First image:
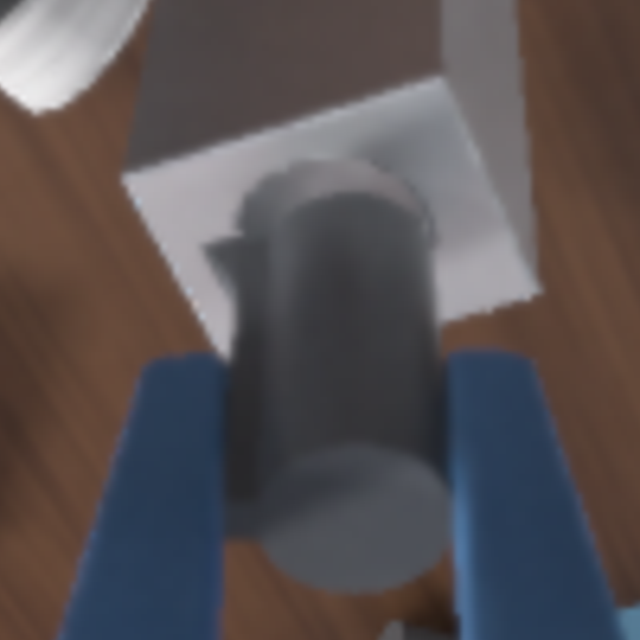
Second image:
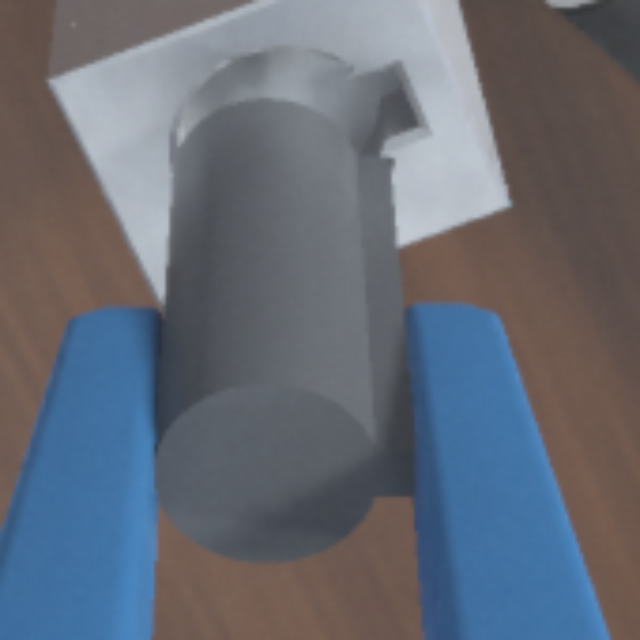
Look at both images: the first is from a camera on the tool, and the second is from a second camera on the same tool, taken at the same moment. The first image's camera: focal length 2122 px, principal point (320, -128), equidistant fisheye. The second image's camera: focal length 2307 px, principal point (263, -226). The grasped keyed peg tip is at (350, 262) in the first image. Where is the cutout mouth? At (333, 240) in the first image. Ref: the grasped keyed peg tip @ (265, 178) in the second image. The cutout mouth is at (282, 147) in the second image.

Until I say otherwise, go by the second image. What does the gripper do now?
Tilt the grasped keyed peg's tail end 2° right and 3° closer to the camera, pivoting on its tip. Roll it 21° counterclockwise, as seen from its tail end. Move the grasped keyed peg 1.3 mm right. Then guide it straight in.

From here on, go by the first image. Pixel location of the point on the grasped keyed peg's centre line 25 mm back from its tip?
(354, 481)

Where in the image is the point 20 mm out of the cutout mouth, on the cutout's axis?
(325, 418)

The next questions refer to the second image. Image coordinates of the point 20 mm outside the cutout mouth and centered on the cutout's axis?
(297, 315)

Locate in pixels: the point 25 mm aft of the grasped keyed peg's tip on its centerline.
(266, 428)

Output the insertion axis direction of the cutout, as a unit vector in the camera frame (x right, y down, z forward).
[-0.03, -0.35, 0.94]

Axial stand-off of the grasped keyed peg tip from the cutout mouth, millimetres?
3.3 mm

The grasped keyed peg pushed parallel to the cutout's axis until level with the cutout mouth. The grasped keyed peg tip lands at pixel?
(264, 154)

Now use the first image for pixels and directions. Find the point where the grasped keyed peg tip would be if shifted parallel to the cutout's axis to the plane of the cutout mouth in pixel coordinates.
(351, 236)

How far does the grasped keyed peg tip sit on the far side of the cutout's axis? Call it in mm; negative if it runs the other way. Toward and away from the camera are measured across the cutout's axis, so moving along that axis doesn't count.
-0.5

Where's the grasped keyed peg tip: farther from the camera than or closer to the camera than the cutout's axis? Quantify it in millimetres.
Closer, 0.5 mm
